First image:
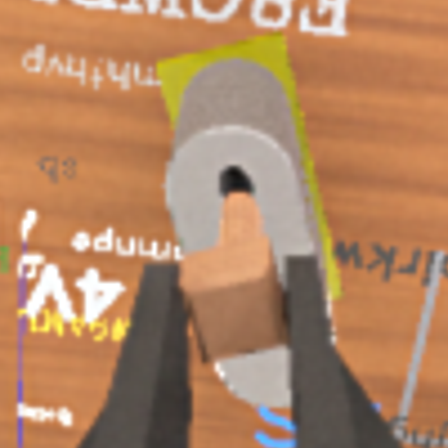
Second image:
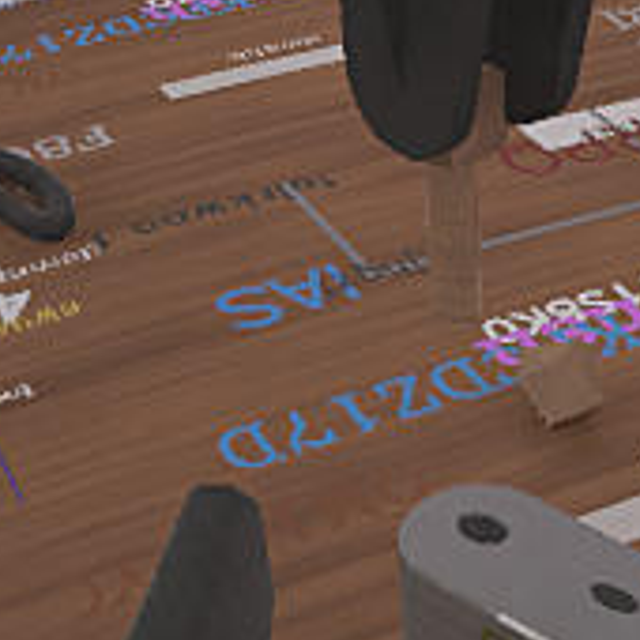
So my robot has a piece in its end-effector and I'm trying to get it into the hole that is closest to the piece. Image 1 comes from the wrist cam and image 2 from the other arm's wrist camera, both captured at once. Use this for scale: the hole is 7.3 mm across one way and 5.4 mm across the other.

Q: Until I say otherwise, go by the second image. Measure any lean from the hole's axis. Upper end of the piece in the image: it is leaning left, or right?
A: left
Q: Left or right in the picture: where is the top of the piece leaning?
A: Left
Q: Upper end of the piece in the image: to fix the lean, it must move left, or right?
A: right
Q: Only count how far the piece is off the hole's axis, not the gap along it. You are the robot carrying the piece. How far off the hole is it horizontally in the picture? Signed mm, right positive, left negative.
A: -3.1 mm
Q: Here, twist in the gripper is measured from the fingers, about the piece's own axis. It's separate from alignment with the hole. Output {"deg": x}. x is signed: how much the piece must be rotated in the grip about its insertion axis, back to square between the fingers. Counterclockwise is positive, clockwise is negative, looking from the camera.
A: {"deg": -11}
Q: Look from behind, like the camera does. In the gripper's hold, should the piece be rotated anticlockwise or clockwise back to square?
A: It should be rotated clockwise by 11 degrees.
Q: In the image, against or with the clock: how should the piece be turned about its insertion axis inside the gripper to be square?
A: with the clock
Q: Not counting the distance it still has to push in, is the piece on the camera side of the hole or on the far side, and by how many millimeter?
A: On the far side, 6.6 mm.
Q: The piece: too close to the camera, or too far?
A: Too far
